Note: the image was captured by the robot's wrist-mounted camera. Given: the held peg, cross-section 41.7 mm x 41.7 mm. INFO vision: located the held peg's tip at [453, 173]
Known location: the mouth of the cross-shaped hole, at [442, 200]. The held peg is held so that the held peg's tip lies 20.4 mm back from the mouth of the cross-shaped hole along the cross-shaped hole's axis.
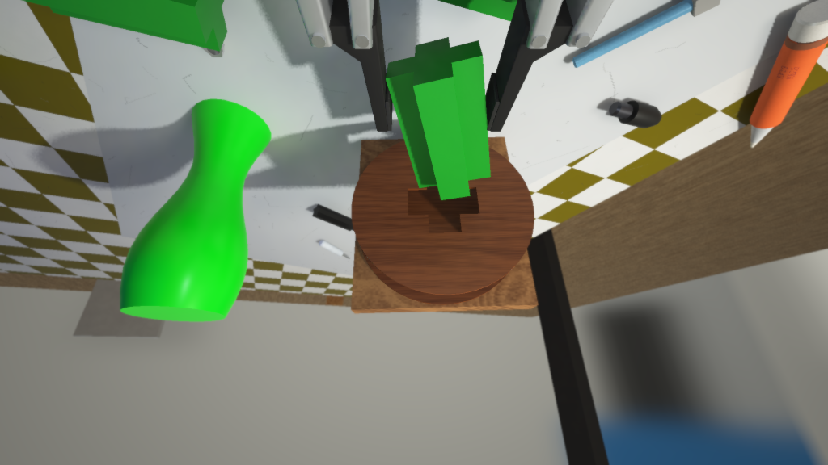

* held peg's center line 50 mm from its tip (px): [438, 94]
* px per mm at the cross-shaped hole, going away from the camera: 1.3
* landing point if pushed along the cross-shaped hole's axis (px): [449, 191]

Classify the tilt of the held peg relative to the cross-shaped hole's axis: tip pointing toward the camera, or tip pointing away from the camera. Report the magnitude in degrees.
toward, 11°

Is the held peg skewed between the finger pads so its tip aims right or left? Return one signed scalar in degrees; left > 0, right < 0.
-14

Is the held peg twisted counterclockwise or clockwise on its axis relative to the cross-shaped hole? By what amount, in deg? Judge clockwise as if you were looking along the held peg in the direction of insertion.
clockwise, 1°

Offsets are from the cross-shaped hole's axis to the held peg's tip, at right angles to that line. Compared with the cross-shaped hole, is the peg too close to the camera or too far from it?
Too far

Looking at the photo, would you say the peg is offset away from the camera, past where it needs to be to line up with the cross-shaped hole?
Yes

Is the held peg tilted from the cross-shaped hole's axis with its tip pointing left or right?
right

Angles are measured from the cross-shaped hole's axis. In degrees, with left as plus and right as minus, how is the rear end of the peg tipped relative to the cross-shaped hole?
+16°
